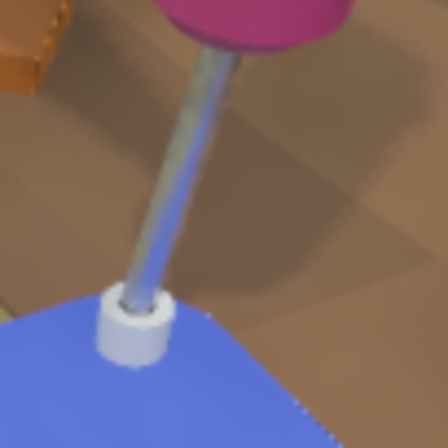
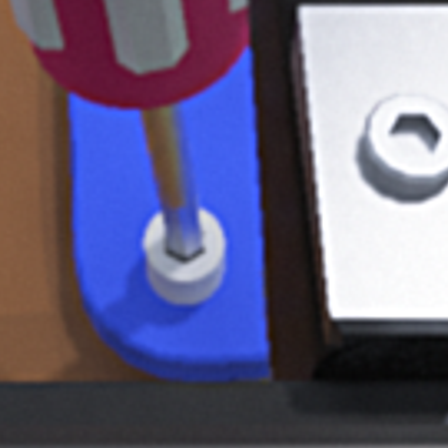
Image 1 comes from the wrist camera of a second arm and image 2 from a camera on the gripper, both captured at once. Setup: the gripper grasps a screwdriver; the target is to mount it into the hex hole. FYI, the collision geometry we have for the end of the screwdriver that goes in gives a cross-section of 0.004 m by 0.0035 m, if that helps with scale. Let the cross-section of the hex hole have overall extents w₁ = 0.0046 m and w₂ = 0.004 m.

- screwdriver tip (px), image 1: (137, 303)
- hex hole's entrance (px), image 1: (138, 304)
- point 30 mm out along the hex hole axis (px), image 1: (182, 71)
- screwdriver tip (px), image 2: (186, 240)
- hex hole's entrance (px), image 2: (184, 242)
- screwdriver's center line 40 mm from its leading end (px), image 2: (141, 6)
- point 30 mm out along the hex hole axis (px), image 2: (180, 93)
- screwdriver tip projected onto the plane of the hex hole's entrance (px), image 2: (186, 241)
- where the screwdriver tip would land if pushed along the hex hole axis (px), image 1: (136, 305)
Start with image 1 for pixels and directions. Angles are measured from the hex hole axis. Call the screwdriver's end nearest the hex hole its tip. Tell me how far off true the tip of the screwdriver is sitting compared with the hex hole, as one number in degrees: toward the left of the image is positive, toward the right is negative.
6°
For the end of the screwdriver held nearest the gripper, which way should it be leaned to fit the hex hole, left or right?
left
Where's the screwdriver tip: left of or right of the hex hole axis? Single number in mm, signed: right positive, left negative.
-0.1
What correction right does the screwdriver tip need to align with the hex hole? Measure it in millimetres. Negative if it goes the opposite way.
0.1
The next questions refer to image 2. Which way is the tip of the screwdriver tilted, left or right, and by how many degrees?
Right, 5 degrees
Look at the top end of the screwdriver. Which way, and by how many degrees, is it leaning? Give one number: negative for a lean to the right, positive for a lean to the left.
+5°
